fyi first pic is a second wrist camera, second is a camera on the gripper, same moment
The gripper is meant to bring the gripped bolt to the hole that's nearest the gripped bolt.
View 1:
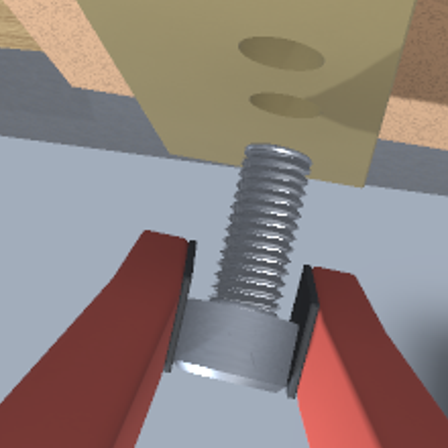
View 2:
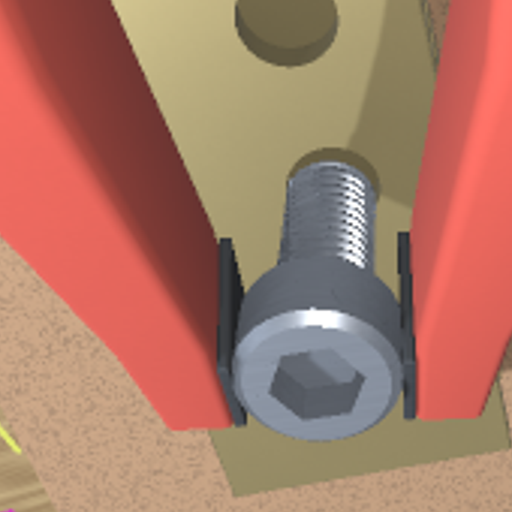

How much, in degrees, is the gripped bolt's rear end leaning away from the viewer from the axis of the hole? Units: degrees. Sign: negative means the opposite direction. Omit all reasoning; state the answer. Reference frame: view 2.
0
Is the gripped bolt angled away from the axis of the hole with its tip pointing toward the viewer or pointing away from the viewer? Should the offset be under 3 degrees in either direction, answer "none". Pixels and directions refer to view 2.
none
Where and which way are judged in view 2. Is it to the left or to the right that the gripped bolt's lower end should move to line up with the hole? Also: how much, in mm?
0 mm
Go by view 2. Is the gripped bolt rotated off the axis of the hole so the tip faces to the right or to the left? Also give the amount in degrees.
2 degrees right
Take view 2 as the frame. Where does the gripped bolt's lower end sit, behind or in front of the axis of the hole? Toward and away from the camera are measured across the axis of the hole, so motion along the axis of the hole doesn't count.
In front
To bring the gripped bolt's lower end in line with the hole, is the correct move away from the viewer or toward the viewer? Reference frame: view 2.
Away
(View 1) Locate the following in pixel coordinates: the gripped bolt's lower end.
(279, 153)
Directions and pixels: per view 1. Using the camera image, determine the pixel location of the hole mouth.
(285, 106)
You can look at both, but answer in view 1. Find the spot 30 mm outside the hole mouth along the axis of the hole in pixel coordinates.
(252, 274)
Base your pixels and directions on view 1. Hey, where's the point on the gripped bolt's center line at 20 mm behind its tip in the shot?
(252, 269)
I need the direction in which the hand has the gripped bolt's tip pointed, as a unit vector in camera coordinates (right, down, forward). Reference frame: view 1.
[0.23, -0.94, 0.23]
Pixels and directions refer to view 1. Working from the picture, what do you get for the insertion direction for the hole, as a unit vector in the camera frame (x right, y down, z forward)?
[0.20, -0.95, 0.23]
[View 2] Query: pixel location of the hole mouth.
(333, 188)
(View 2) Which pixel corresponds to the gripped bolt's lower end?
(331, 198)
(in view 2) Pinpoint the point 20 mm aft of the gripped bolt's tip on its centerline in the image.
(324, 287)
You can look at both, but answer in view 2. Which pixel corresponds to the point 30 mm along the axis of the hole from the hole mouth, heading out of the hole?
(331, 319)
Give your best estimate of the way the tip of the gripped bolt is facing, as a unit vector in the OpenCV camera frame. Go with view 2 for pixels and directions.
[-0.03, -0.64, 0.77]
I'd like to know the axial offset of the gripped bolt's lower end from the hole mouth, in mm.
10
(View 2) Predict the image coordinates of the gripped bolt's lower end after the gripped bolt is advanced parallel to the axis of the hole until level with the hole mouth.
(332, 159)
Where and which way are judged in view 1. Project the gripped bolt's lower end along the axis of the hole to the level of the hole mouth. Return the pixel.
(289, 98)
